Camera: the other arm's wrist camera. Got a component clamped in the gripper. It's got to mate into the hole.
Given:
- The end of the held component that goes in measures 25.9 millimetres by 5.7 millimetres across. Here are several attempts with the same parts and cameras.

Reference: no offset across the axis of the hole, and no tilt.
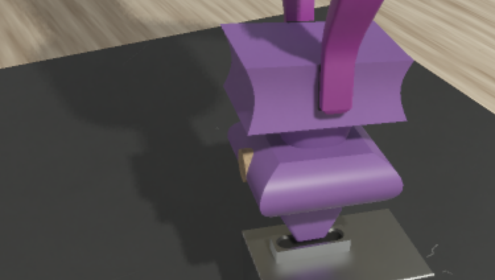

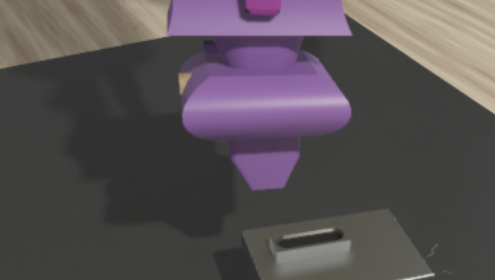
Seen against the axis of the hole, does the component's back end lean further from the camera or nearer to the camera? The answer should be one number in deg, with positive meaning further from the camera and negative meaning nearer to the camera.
8

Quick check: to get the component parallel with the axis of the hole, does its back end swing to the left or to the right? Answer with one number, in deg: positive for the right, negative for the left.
3

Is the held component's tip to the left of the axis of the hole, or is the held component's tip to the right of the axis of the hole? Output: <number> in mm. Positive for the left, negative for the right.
17.4

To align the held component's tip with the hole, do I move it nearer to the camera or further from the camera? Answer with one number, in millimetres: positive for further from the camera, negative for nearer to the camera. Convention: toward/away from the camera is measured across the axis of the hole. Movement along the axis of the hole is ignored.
4.8

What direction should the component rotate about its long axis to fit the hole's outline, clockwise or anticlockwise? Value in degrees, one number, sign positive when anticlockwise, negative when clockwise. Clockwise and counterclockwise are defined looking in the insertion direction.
7

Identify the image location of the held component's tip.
(267, 187)

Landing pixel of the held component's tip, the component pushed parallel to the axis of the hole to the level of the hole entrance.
(268, 244)

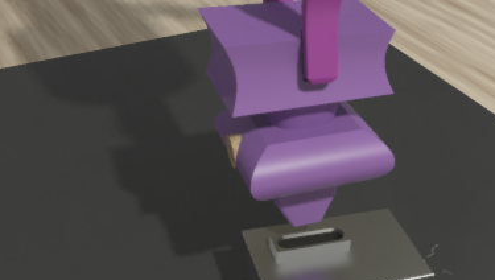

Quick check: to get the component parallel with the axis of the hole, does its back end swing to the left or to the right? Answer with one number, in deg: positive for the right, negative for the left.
4

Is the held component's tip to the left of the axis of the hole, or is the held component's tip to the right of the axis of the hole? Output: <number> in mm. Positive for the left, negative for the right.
1.8

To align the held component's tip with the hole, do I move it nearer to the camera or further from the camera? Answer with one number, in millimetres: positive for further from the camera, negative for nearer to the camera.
-1.3

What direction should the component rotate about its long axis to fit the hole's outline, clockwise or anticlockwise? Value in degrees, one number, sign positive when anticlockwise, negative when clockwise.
-2

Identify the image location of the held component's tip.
(306, 222)

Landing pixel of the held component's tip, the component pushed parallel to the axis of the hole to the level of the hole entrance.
(306, 236)

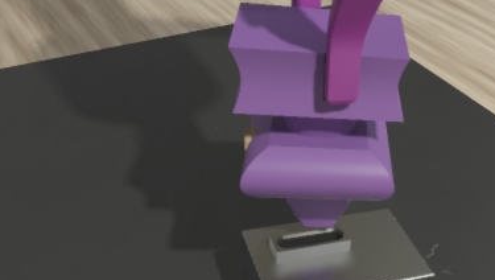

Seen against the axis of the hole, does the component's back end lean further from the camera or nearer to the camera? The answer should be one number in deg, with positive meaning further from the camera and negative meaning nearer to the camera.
-2

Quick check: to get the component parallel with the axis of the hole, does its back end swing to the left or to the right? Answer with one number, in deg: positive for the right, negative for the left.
1

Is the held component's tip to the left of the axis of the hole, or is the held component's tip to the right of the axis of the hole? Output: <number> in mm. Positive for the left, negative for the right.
-2.8

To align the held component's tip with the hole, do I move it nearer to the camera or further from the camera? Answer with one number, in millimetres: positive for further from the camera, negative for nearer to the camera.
-2.2

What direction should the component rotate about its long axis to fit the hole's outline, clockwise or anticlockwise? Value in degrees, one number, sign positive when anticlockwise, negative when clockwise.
18

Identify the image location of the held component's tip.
(317, 224)

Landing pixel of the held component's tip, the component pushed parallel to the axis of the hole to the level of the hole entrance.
(317, 235)

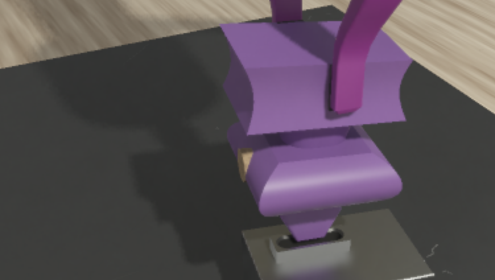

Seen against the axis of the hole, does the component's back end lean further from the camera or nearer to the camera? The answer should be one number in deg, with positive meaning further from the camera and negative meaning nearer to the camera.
0

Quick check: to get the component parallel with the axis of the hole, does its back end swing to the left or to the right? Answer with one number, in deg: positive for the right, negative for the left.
0

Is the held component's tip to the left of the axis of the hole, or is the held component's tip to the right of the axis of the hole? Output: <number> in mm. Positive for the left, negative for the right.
0.3

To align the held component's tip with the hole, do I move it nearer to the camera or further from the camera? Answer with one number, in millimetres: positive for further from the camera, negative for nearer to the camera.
-0.5

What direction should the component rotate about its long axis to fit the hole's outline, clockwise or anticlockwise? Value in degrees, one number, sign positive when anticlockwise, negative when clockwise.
0

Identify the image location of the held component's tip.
(310, 237)

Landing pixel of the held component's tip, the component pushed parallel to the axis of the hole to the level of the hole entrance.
(310, 237)

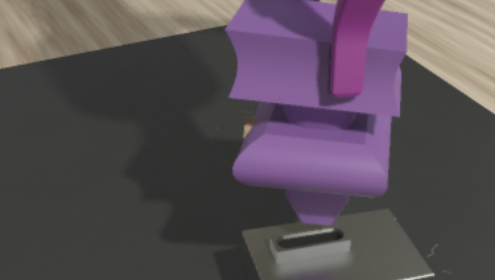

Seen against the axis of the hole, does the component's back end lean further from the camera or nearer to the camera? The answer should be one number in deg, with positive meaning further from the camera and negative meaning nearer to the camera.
0

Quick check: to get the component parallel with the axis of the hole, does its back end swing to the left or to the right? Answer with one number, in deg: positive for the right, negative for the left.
0

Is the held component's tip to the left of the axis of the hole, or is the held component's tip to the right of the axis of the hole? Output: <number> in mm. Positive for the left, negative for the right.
-2.1

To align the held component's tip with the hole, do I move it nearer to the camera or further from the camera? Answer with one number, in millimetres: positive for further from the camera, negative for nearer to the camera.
-0.6

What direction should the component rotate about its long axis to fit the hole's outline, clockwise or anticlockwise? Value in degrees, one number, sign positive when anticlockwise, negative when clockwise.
24

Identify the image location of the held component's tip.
(316, 222)

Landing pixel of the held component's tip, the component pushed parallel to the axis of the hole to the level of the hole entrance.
(315, 237)

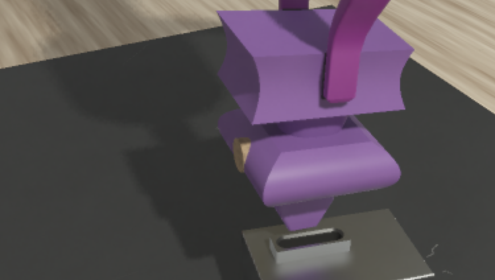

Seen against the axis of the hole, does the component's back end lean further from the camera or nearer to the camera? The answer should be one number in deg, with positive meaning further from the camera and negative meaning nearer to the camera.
-1

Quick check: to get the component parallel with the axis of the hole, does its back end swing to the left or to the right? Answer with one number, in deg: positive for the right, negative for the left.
-2

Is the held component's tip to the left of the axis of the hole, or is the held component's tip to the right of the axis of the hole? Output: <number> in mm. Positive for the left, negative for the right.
3.5

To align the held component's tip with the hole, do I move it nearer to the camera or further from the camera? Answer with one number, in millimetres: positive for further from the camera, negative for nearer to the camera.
-2.6

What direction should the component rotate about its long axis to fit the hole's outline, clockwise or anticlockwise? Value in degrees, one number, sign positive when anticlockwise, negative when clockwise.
-5

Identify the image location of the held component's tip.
(302, 226)

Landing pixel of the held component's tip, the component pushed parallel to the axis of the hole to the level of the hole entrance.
(302, 234)
